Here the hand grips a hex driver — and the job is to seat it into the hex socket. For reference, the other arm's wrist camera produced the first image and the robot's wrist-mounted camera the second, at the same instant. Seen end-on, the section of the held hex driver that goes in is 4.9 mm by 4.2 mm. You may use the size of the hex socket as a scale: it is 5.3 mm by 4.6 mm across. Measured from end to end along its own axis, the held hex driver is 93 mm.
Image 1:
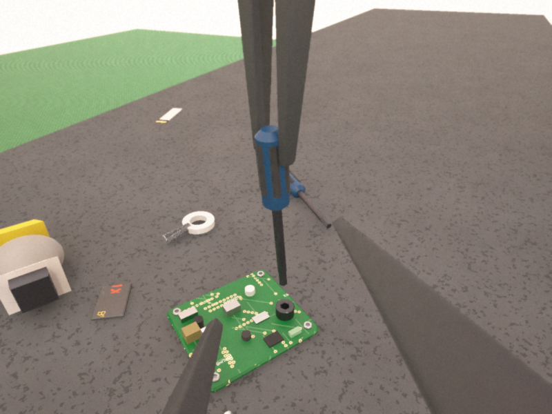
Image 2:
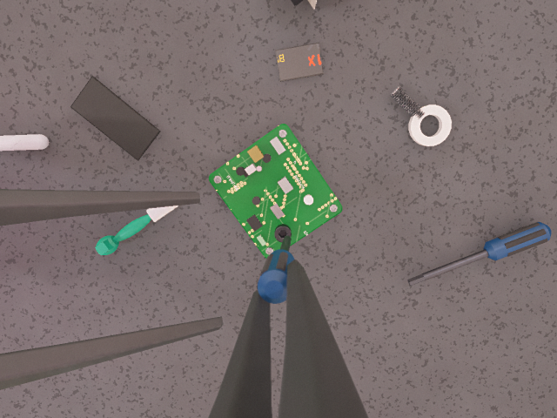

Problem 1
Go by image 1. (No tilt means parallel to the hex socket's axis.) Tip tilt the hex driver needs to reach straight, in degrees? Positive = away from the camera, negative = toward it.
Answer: -3.6°
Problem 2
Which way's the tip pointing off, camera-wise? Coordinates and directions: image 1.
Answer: Away from the camera.
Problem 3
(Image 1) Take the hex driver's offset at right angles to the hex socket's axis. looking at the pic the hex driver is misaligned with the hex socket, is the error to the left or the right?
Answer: to the left
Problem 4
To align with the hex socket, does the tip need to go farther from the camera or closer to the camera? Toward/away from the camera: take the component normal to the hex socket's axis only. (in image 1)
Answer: Closer
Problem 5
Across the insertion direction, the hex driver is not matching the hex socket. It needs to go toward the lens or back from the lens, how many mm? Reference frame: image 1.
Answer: Toward the lens, 3 mm.
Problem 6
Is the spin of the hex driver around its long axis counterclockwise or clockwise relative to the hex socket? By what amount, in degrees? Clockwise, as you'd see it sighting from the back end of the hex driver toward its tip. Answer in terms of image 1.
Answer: Can't tell exactly from this view: probably between 10.0° clockwise and 21.0° counterclockwise. A closer look or another angle would help.
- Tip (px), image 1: [283, 283]
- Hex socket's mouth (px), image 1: [285, 305]
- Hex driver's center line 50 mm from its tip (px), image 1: [276, 211]
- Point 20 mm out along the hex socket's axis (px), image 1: [285, 279]
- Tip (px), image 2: [287, 239]
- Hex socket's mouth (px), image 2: [282, 234]
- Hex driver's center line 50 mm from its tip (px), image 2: [281, 260]
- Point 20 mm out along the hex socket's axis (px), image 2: [282, 243]
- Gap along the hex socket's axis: 15 mm
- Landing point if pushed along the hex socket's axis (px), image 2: [287, 232]
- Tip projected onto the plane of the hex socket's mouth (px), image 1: [283, 301]
